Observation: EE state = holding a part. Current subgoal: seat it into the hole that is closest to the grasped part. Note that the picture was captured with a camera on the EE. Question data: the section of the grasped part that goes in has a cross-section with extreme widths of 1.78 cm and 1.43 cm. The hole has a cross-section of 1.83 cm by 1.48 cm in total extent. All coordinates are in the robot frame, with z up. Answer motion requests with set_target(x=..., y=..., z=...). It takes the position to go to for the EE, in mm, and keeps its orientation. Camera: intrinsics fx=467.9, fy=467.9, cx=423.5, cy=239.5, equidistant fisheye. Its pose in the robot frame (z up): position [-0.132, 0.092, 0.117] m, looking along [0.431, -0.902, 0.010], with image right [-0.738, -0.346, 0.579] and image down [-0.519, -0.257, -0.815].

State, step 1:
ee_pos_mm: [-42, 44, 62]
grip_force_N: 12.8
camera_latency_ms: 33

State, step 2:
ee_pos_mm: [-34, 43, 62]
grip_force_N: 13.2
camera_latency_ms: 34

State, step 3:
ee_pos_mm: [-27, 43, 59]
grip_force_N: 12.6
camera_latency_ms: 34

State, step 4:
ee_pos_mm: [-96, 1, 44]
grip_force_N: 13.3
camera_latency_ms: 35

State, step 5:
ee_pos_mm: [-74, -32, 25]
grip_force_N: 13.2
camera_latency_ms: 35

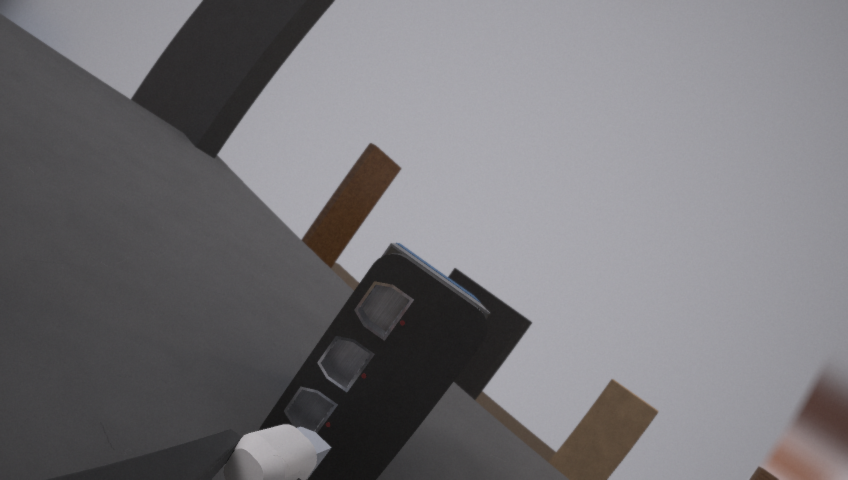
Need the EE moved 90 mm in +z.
set_target(x=-74, y=-32, z=115)

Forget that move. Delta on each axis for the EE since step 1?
[-32, -76, -37]

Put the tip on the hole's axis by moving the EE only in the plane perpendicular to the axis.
set_target(x=-67, y=-29, z=28)
